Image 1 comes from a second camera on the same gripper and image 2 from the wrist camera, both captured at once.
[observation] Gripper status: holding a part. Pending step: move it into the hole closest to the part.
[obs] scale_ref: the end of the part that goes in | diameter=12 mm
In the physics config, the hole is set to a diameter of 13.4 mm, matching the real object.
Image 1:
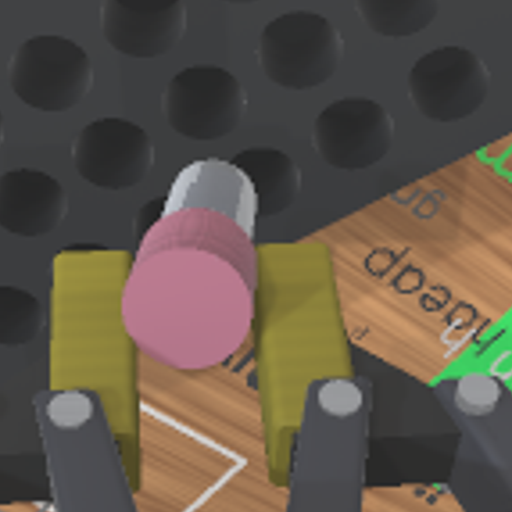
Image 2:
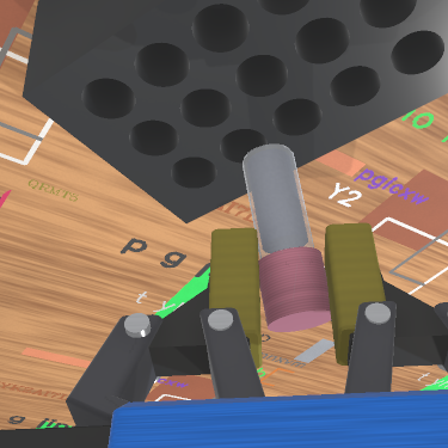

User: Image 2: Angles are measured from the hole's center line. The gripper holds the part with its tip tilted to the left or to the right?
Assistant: The tip is tilted to the left.

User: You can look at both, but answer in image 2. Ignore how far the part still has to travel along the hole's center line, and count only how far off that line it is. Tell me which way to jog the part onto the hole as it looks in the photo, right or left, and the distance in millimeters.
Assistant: Right, 1.0 millimeters

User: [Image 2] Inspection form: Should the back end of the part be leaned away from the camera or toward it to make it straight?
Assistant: The back end should be leaned 15° toward the camera.

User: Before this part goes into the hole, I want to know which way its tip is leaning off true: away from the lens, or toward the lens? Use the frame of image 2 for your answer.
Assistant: Toward the lens
